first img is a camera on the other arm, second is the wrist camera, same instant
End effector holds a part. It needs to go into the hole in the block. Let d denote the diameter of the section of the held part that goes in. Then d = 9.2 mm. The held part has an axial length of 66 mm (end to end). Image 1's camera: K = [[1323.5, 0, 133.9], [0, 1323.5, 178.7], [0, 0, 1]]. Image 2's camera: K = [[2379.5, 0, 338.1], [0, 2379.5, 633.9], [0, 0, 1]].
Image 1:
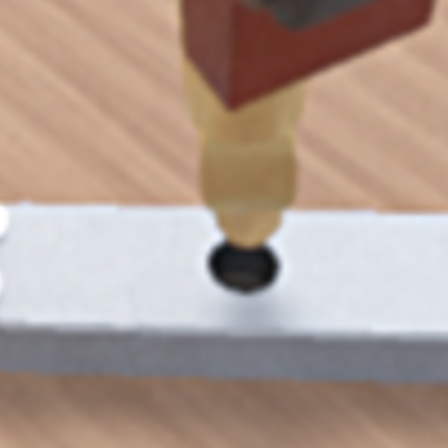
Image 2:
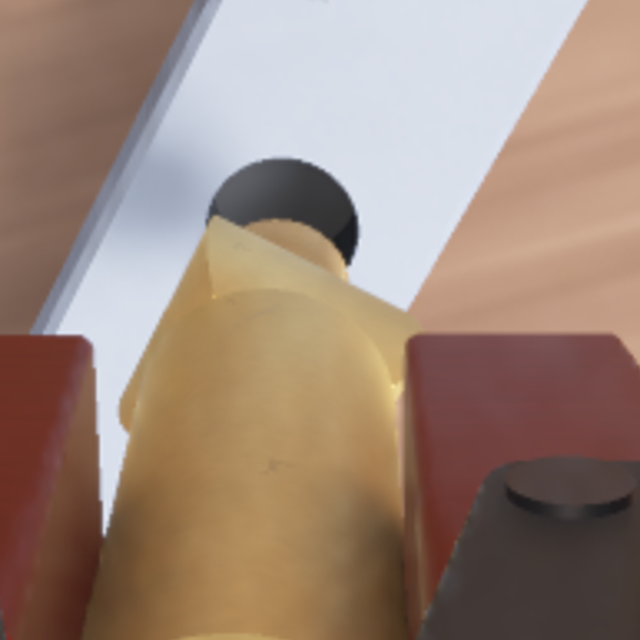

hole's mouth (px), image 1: [243, 264]
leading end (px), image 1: [249, 218]
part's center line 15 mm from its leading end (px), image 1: [246, 143]
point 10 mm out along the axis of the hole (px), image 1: [249, 217]
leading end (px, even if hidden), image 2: [277, 288]
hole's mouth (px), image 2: [282, 230]
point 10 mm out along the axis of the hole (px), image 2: [277, 291]
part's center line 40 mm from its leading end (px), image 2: [256, 534]
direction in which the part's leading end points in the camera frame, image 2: [0.00, -0.43, 0.90]
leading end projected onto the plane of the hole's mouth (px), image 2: [282, 229]
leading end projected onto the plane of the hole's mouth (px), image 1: [243, 264]

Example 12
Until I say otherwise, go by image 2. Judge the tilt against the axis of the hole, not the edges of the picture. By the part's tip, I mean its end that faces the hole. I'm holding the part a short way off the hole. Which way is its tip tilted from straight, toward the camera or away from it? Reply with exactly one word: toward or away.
away

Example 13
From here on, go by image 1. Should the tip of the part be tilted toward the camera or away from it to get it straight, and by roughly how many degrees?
Toward the camera, 3°

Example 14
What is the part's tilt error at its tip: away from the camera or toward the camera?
The tip is off by 3° away from the camera.

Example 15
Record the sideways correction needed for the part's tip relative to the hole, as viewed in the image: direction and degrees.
Left, 5°

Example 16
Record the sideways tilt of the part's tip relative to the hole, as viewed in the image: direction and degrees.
Right, 5°

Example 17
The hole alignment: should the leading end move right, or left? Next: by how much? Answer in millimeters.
0 mm
